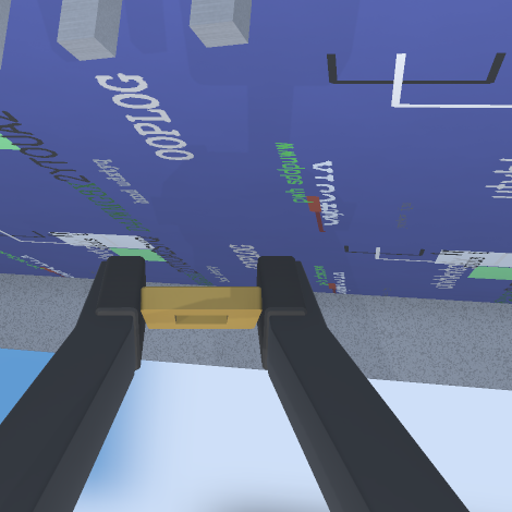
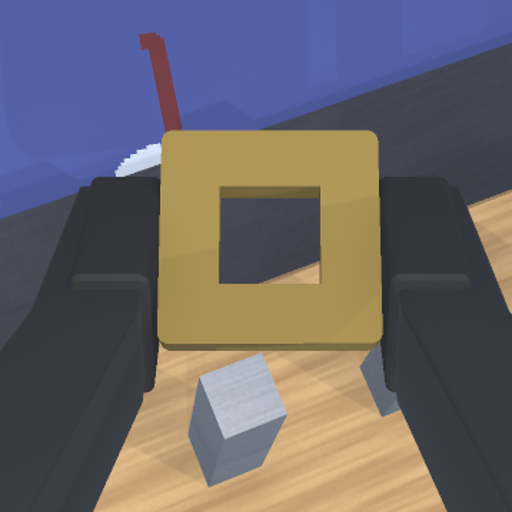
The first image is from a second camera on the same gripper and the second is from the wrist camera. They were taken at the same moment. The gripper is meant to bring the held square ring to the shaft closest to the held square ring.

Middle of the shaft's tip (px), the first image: (219, 34)
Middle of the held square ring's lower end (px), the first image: (201, 298)
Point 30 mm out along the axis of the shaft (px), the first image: (207, 161)
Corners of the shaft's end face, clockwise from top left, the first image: (189, 26), (232, 21), (248, 43), (206, 47)
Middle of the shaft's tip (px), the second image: (243, 395)
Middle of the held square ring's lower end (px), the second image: (269, 245)
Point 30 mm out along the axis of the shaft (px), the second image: (260, 345)
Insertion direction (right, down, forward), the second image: [-0.10, 0.36, 0.93]
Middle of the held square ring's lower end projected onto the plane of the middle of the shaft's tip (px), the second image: (234, 369)
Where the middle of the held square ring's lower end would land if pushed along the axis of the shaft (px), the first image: (225, 43)
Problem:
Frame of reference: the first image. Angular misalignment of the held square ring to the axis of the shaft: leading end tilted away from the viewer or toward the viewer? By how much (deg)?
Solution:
Away, 4°
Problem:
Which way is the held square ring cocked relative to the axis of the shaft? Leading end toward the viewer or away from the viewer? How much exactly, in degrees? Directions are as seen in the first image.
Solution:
Away, 4°
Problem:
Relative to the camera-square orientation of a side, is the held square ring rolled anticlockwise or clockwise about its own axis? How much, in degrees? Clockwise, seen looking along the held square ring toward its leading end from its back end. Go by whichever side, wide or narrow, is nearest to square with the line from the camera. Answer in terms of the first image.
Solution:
0°
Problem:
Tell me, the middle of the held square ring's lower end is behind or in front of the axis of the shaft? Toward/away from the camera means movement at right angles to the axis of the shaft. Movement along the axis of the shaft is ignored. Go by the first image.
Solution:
Behind
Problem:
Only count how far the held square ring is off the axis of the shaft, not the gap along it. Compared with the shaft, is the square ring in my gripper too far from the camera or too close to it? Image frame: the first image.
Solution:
It's too far from the camera.
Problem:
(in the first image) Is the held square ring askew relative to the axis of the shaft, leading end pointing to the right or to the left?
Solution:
Left
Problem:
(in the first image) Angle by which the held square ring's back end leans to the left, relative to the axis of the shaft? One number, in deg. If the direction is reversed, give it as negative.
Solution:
-5
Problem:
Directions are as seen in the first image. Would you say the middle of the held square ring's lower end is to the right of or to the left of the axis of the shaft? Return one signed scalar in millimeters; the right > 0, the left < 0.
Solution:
+1.5
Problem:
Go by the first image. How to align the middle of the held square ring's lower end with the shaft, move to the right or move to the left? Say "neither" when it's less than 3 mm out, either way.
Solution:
neither
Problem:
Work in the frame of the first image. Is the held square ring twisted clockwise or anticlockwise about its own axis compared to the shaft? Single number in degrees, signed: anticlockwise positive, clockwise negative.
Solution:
-22
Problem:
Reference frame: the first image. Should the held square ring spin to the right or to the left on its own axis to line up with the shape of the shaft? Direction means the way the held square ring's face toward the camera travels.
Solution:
Left
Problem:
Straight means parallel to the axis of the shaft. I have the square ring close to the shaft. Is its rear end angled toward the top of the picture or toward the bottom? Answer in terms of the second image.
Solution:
Bottom
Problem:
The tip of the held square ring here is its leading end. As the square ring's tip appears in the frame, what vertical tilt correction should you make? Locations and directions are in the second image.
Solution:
Tip tilted down
